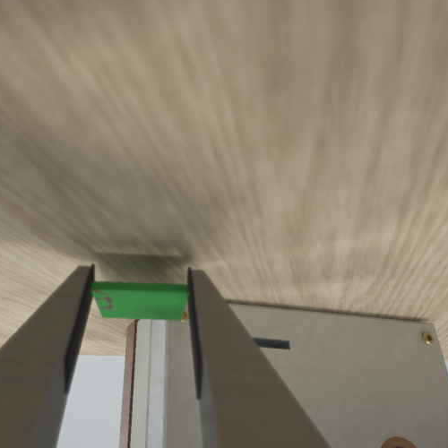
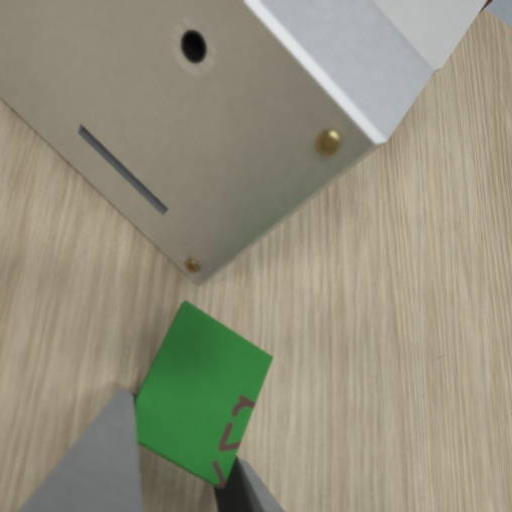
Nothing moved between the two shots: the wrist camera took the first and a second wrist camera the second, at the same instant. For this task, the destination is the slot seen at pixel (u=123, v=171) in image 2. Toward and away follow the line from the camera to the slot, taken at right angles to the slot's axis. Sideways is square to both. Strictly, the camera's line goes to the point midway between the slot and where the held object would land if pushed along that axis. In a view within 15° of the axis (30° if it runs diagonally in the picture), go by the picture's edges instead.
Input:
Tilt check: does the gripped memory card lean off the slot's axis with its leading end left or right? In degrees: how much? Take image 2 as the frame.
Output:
Left, 11°
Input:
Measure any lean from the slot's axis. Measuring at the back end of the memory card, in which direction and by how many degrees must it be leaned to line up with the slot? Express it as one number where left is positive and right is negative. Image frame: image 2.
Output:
+11°
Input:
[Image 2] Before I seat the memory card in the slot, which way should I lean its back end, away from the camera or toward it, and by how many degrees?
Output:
Toward the camera, by 2 degrees.
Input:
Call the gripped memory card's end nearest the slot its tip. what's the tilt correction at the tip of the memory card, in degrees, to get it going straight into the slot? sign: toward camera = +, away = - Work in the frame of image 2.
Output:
-2°
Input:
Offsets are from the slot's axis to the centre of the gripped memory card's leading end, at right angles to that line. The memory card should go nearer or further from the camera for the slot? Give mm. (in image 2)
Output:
Nearer, 4.7 mm.
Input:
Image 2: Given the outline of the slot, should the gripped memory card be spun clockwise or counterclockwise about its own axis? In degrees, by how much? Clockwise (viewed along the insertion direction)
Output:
Clockwise, 1°
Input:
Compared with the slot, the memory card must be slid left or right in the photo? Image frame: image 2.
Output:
Left
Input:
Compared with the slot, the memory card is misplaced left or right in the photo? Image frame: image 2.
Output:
Right
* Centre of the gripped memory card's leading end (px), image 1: (141, 315)
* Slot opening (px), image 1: (254, 342)
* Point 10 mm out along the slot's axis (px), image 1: (267, 337)
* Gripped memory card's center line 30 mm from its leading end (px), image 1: (140, 289)
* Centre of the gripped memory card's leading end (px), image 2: (228, 329)
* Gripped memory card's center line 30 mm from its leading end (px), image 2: (175, 452)
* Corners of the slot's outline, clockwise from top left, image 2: (80, 123), (168, 208), (163, 215), (77, 132)
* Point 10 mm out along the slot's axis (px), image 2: (94, 197)
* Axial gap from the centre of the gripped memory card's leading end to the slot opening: 8.6 mm
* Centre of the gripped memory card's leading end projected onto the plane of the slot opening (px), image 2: (246, 304)
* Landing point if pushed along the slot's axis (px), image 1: (137, 320)
